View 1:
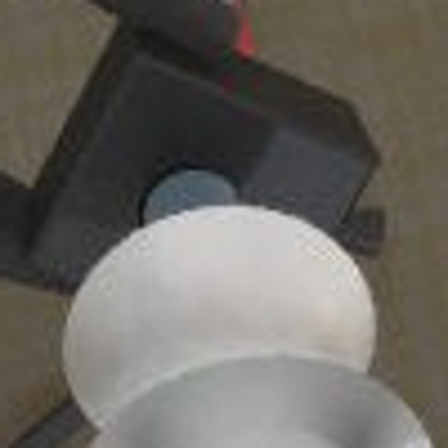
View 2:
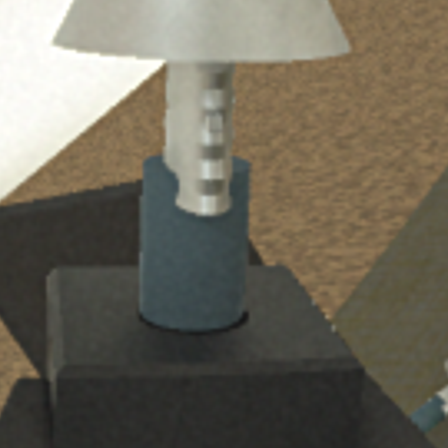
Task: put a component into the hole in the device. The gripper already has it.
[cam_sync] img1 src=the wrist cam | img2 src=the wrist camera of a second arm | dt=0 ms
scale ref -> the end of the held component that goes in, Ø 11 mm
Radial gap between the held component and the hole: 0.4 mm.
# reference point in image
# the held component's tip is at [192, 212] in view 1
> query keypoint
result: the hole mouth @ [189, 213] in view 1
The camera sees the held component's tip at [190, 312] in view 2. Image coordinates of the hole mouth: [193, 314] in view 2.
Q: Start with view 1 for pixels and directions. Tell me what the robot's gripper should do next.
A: It's lined up and straight, so slide it straight in.
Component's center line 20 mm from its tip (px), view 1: [211, 302]
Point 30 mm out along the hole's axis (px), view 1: [220, 357]
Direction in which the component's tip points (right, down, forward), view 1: [-0.01, -0.35, 0.94]
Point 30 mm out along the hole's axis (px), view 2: [203, 27]
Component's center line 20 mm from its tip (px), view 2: [198, 124]
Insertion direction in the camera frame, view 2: [-0.01, 1.00, 0.09]
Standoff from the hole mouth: 0.1 mm
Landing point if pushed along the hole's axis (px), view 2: [190, 313]
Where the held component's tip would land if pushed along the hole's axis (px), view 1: [192, 212]
